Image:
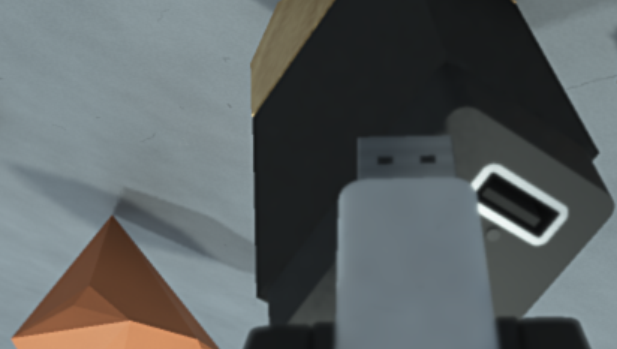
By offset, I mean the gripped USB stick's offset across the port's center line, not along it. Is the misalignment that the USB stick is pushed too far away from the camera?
No

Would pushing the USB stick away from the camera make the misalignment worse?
No

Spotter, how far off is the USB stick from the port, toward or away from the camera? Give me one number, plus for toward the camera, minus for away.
+15.1 mm

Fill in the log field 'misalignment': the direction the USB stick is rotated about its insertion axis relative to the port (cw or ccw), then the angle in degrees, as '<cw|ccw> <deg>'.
ccw 37.0

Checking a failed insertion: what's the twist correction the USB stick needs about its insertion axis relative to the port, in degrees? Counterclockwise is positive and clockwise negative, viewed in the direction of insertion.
-37.0°

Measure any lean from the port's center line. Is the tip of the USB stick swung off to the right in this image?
Yes.

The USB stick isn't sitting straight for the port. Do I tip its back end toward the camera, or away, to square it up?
Toward

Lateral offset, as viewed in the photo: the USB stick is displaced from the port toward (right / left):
Left

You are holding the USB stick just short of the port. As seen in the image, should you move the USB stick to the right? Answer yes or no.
Yes

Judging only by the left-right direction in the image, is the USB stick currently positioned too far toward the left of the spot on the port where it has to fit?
Yes
